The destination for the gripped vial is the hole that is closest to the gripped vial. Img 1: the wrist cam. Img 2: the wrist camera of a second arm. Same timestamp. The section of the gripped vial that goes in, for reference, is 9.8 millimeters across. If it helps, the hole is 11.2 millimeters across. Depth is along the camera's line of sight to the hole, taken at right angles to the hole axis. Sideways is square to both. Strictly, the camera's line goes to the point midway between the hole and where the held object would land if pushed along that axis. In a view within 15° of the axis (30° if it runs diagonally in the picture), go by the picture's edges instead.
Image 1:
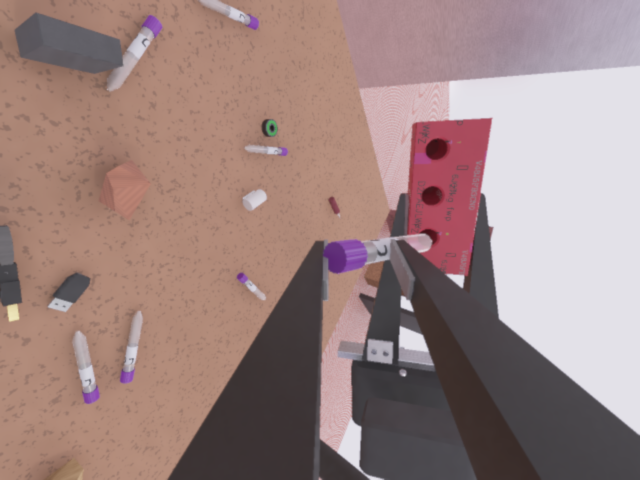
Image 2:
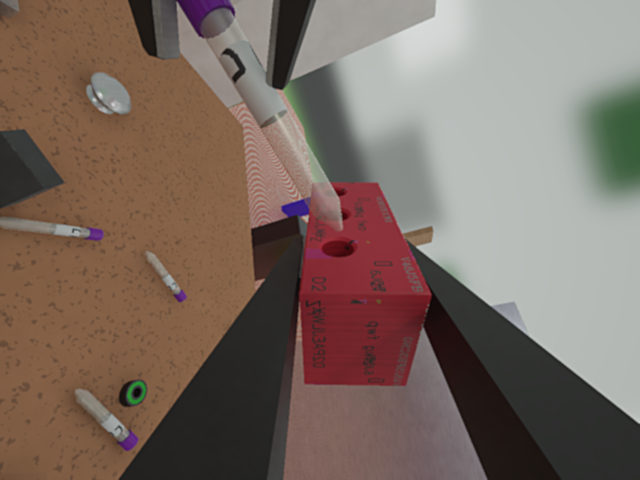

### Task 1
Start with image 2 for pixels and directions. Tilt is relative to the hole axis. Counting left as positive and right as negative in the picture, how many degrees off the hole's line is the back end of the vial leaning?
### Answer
32°

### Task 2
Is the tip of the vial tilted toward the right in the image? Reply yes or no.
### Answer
yes

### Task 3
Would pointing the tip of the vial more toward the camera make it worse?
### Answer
Yes
